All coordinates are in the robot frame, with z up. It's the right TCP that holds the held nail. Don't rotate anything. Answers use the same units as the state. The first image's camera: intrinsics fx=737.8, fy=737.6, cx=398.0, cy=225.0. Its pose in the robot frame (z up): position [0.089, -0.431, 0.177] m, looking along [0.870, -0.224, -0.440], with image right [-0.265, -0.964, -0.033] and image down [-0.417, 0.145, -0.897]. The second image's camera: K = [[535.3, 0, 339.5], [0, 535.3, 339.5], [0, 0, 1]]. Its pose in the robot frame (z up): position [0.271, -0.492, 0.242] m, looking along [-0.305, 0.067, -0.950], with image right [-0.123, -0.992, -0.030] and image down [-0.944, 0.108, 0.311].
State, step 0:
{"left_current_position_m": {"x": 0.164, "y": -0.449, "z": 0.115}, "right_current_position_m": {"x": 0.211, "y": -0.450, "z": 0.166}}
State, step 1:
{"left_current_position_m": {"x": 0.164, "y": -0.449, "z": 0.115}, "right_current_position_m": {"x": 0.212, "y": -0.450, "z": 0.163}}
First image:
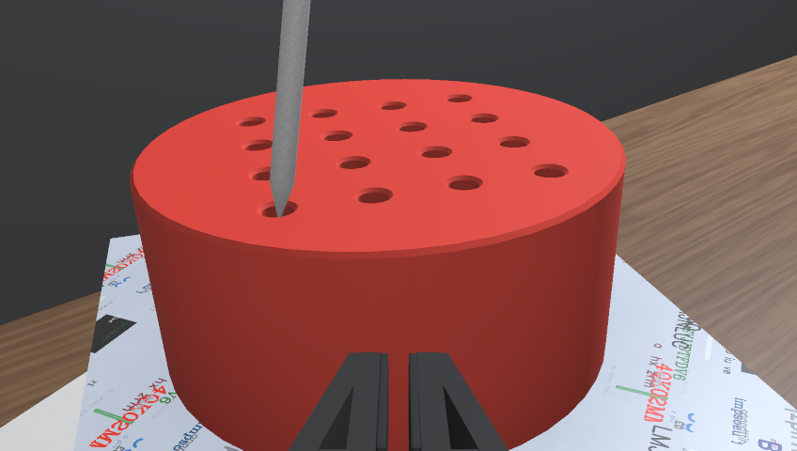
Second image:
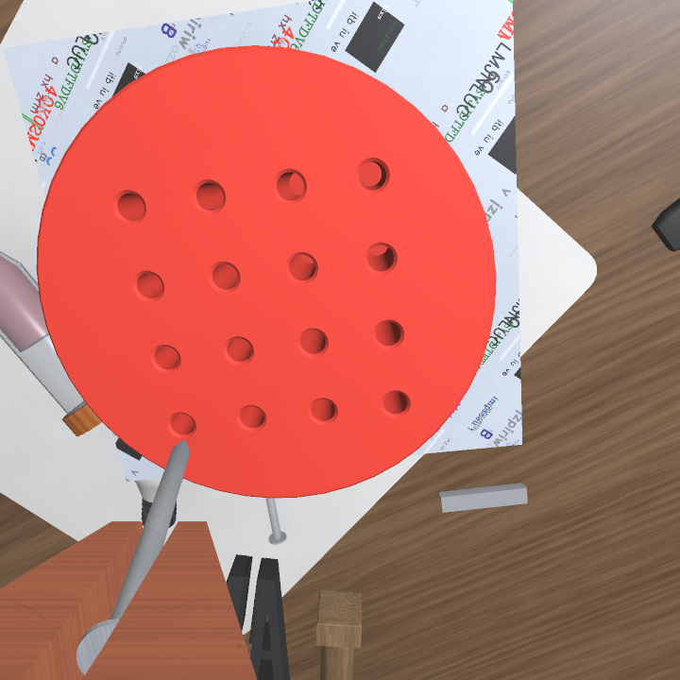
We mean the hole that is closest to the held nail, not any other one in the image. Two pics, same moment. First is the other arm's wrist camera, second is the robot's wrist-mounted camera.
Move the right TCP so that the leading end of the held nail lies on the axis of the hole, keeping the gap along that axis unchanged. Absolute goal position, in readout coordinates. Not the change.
{"x": 0.216, "y": -0.450, "z": 0.163}
